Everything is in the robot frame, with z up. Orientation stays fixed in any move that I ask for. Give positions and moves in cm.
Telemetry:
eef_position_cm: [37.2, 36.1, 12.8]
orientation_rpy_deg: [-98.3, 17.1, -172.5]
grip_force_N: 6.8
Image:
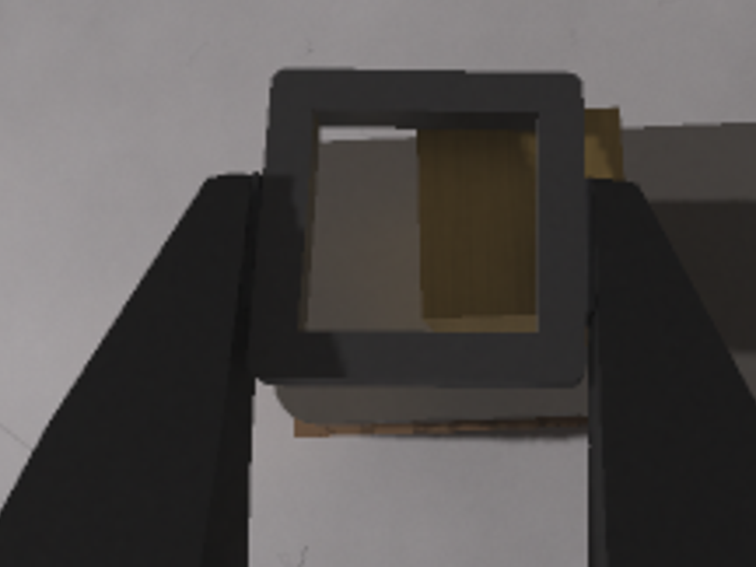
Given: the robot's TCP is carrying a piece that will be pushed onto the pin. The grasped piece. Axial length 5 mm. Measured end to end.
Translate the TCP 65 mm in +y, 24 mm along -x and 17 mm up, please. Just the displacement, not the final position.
[-2.4, 6.5, 1.7]
